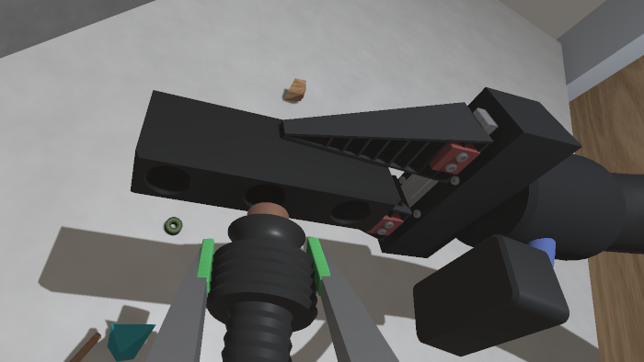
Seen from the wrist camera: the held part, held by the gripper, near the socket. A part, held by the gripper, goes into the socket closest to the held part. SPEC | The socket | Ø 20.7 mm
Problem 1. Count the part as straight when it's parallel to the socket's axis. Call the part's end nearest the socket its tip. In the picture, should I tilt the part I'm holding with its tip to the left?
Yes

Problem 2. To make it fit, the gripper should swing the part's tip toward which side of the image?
Left

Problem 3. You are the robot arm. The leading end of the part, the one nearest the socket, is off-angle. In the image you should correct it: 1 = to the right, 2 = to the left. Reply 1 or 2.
2

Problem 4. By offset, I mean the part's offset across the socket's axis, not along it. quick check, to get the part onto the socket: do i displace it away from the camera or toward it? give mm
toward the camera, 5.3 mm

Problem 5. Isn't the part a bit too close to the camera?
No

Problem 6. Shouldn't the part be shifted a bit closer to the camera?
Yes

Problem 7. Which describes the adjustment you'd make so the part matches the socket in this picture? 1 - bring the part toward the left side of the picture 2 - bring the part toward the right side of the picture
1
